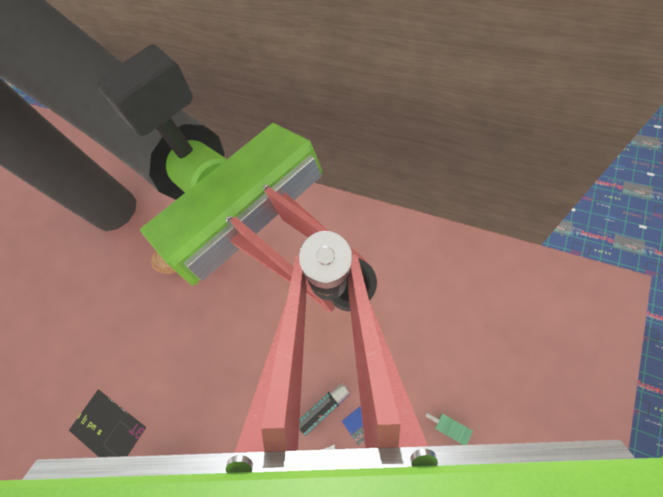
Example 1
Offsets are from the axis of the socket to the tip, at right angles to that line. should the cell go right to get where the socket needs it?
yes
